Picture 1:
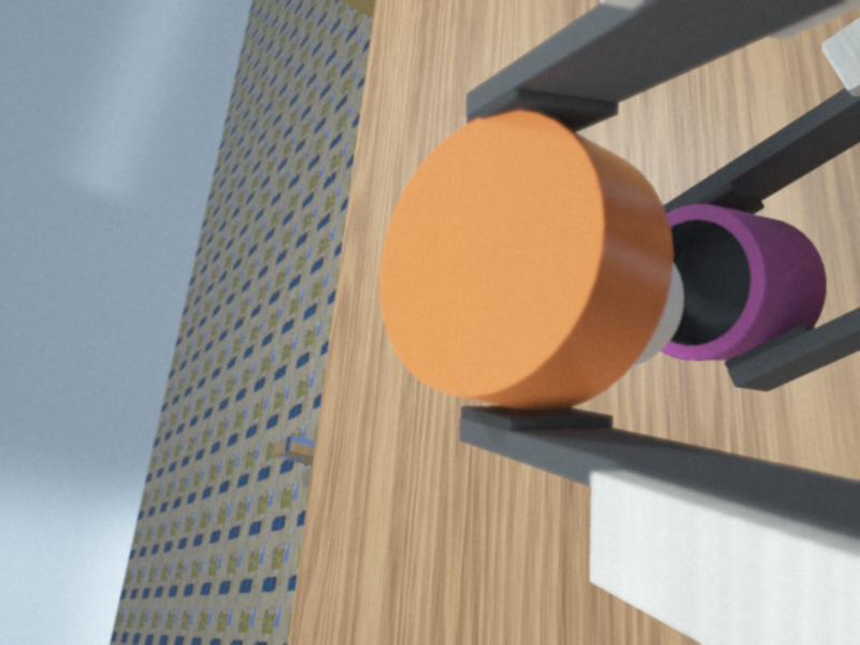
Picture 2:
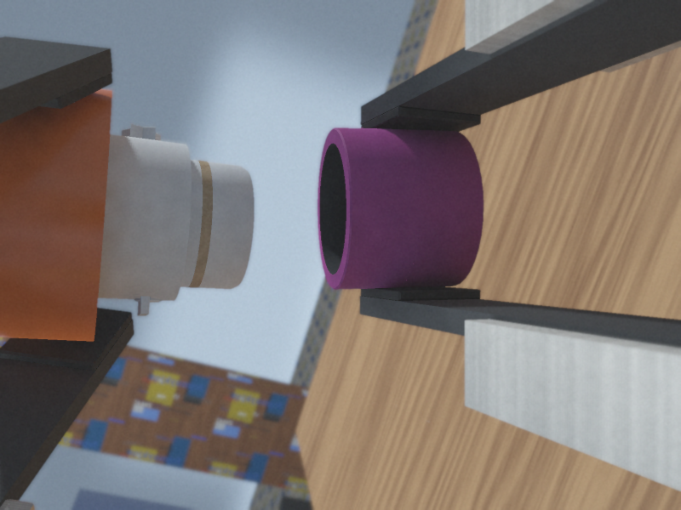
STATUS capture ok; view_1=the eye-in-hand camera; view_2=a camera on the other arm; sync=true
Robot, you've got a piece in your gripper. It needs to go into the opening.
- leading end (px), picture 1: (626, 305)
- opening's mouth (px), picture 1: (690, 282)
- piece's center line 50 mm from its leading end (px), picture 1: (496, 258)
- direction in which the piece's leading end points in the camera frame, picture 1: [0.70, 0.17, 0.70]
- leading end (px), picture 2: (239, 228)
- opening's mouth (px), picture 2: (331, 209)
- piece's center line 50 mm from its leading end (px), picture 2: (18, 209)
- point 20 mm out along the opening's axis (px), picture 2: (251, 209)
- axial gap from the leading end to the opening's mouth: 22.7 mm
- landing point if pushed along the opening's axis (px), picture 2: (327, 227)
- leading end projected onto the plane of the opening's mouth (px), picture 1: (679, 308)

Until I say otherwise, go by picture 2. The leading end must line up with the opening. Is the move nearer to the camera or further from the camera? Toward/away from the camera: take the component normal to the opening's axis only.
nearer

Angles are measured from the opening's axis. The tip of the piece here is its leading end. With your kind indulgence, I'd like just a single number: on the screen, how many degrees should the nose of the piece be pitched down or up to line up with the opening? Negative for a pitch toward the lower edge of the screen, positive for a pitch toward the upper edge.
+5°

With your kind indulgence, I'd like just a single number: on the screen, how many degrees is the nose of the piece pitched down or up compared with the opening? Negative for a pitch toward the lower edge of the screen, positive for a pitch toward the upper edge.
-5°

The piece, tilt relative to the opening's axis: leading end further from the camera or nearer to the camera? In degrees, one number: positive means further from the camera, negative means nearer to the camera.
9

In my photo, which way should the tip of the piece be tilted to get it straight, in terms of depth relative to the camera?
Toward the camera

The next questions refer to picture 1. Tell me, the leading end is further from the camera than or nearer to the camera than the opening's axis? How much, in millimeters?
further, 2.6 mm

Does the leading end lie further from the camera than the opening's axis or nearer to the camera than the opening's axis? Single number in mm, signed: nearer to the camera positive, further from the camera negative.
-2.6

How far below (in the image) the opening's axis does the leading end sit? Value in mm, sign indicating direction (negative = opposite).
6.9
